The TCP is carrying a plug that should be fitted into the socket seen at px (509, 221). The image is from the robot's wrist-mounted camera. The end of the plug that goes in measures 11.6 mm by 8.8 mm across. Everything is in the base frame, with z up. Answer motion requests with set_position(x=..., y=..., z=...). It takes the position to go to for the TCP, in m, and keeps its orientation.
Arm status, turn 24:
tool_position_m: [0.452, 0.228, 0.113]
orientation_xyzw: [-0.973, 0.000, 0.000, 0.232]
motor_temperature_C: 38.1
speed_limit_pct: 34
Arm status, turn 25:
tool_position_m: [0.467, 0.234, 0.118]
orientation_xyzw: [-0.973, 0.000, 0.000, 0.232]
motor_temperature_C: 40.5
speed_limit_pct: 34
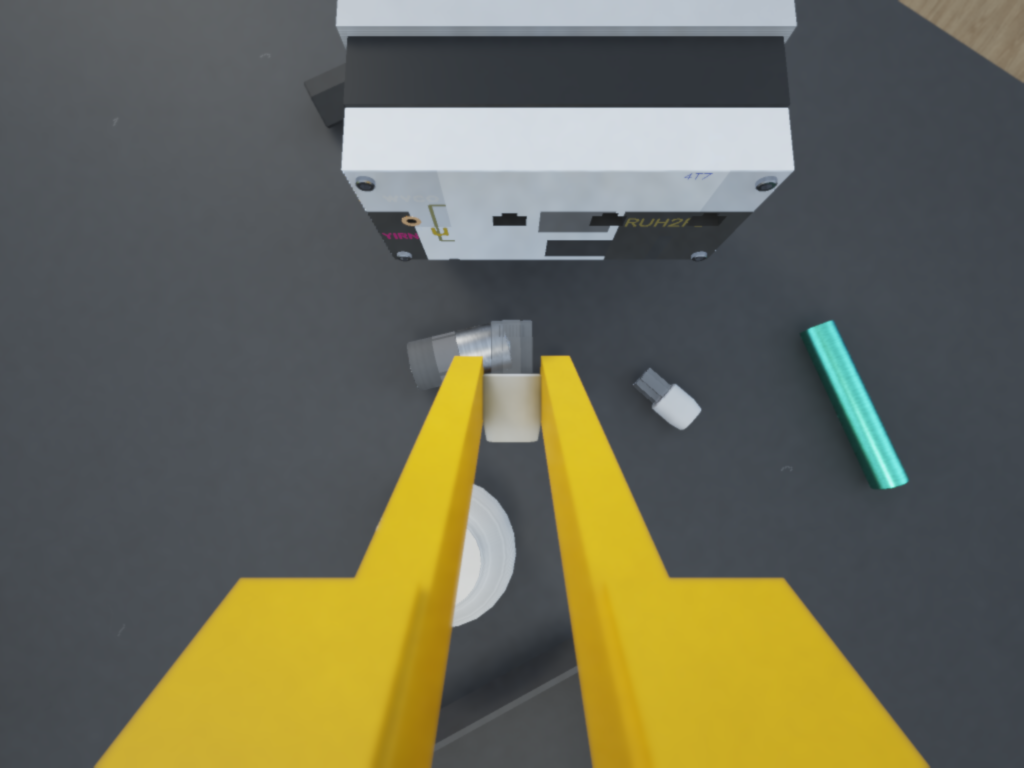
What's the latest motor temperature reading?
40.5 C
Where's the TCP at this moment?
[0.467, 0.234, 0.118]
